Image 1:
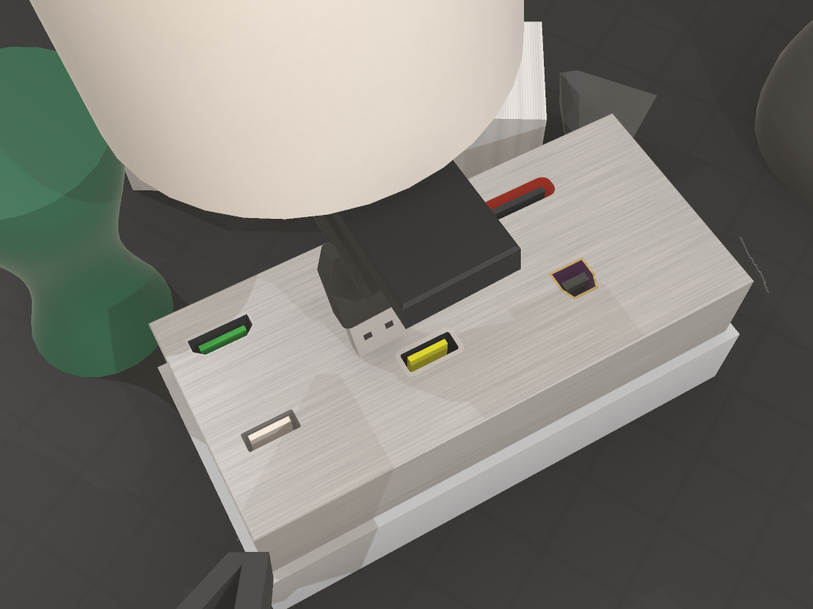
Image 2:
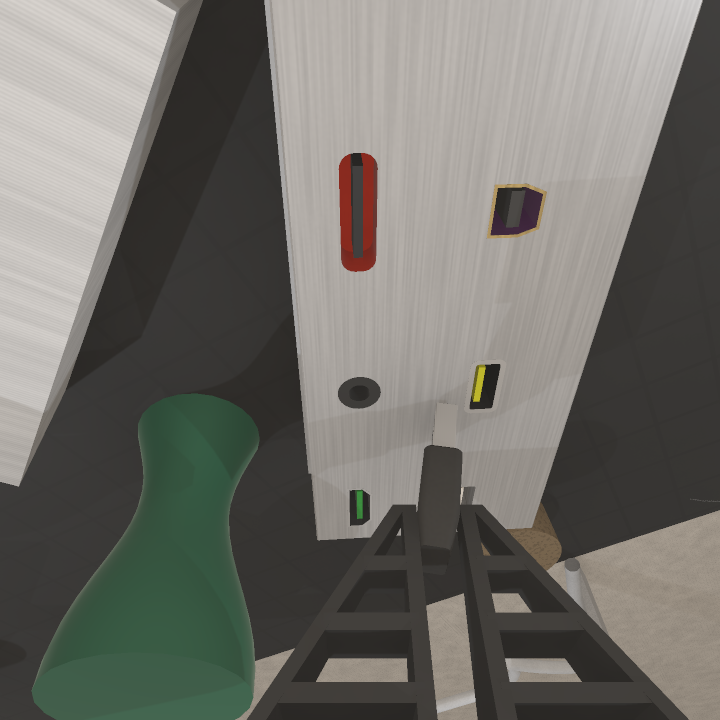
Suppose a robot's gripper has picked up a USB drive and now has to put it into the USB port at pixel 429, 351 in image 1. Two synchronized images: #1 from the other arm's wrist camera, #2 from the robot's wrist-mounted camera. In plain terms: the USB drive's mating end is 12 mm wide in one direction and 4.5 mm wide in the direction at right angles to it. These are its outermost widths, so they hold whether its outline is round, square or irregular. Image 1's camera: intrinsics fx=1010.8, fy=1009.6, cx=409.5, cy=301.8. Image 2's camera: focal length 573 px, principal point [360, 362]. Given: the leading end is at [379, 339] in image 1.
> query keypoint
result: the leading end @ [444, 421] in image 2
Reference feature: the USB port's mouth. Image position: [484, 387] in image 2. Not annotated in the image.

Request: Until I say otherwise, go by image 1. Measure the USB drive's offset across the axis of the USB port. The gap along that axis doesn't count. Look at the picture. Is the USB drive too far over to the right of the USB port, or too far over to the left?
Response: left
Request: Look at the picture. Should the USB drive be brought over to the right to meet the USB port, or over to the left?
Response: right
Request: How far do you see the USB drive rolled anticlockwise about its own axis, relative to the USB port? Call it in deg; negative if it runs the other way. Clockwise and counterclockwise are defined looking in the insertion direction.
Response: 0
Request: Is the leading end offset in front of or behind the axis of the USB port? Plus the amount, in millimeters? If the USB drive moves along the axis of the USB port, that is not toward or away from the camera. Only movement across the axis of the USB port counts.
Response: Behind, 3 mm
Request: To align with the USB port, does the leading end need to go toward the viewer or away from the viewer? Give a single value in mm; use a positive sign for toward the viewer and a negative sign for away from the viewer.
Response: 3
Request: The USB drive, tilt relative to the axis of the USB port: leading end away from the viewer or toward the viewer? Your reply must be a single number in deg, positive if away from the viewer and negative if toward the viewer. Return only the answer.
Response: -10
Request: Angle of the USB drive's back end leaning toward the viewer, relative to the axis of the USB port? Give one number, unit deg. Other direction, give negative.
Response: -10
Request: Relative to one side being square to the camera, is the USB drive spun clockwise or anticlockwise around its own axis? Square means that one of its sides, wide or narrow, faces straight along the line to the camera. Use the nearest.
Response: Anticlockwise
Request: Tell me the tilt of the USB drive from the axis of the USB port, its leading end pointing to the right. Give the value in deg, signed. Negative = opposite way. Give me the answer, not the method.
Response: 10
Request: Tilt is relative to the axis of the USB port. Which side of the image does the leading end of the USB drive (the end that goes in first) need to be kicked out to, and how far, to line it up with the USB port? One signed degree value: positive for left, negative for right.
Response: 10°
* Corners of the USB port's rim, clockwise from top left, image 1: [399, 355], [448, 331], [459, 348], [410, 373]
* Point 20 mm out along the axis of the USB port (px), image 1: [430, 307]
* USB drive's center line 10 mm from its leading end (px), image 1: [369, 311]
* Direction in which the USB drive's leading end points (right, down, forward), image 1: [0.18, 0.63, 0.76]
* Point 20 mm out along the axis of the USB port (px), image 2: [510, 461]
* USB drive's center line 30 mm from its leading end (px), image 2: [434, 549]
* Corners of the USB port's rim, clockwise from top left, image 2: [476, 364], [501, 363], [492, 408], [468, 409]
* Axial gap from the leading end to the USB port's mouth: 1 mm
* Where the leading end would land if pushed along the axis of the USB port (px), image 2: [443, 418]
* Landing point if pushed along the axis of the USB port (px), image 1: [379, 341]
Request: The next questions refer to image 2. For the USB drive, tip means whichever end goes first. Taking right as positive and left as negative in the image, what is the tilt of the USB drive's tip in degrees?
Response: 14°
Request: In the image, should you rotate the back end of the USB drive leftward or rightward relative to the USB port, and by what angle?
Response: Rightward, 14°
